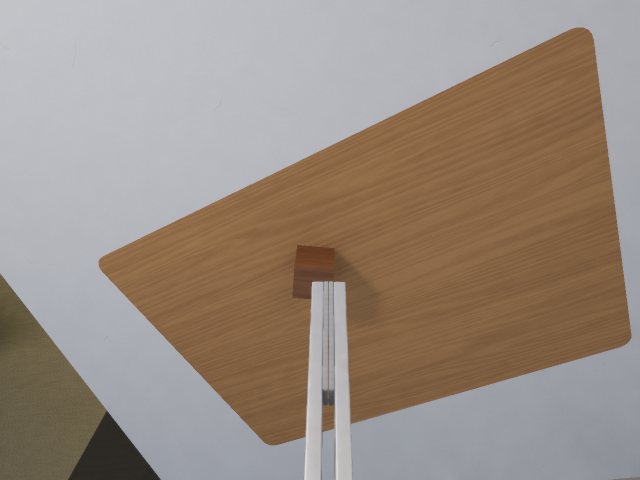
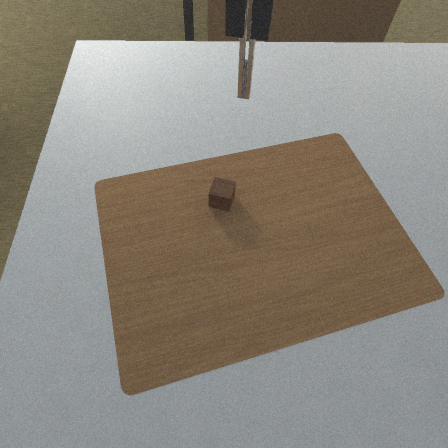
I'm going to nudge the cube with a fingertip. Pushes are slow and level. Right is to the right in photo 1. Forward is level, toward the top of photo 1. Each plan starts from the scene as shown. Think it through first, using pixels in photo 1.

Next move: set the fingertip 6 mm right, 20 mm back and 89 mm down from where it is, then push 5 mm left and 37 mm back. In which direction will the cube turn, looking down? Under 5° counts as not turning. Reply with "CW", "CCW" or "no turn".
Center of mass: [313, 272]
Path: [337, 226] to [329, 275]
Looking along the push, its line passes 10 mm left of the center of mass.
Pushing on the left turns it clockwise.
Answer: CW

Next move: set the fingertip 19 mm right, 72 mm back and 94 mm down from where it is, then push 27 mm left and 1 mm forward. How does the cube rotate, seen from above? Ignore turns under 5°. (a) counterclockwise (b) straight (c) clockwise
Center of mass: [313, 272]
Path: [355, 289] to [317, 287]
Looking along the push, its line passes 11 mm left of the center of mass.
Pushing on the left turns it clockwise.
Answer: c
